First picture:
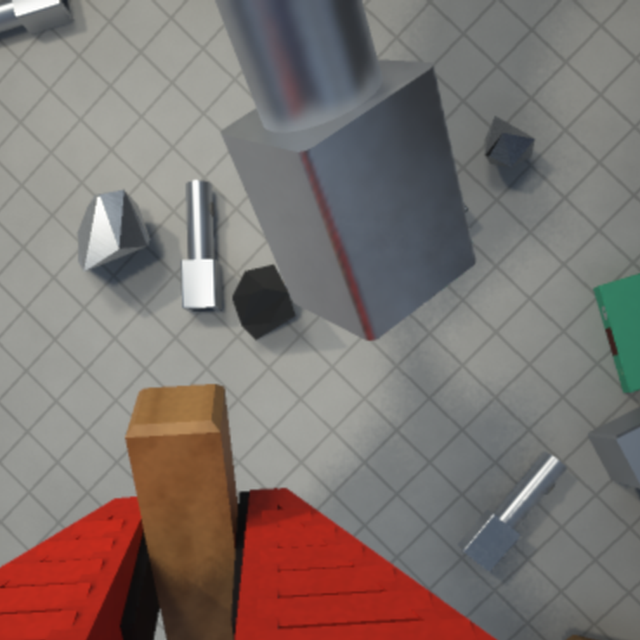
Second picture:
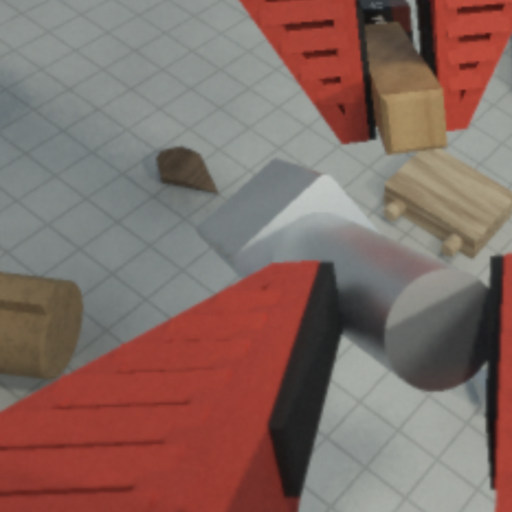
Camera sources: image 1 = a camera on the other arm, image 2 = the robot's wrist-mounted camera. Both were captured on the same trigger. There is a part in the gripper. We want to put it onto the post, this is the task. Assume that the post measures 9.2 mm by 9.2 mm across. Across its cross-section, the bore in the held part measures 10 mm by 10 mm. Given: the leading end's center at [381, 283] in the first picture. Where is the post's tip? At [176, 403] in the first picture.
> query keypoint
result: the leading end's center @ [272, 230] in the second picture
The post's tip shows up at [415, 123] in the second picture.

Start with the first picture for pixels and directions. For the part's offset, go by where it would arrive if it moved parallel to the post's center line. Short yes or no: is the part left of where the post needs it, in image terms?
No
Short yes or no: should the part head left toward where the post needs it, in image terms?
Yes
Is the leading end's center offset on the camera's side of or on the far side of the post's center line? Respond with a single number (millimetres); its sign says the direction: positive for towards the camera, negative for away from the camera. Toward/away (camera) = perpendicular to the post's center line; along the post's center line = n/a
-10.5
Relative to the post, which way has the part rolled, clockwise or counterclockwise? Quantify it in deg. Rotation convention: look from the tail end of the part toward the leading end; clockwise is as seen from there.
31.0° counterclockwise
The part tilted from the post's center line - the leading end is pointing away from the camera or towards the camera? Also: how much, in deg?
9.9° away
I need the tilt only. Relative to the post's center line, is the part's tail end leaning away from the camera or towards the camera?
towards
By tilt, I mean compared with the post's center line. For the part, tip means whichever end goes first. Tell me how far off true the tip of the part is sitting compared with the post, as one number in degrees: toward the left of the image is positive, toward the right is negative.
-17.7°
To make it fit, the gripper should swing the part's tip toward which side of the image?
Left
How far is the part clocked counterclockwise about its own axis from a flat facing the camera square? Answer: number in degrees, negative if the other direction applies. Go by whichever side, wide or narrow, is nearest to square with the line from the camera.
30.6
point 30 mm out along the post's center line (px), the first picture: [125, 75]
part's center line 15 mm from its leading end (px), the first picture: [338, 154]
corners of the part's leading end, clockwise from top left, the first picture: [290, 302], [388, 231], [481, 262], [372, 345]
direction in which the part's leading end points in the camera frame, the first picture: [0.35, 0.68, 0.64]
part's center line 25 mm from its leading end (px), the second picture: [333, 266]
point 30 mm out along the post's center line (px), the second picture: [450, 195]
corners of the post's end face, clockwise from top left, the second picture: [386, 102], [438, 96], [442, 144], [392, 151]
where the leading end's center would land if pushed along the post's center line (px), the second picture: [272, 210]
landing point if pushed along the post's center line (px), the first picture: [380, 345]
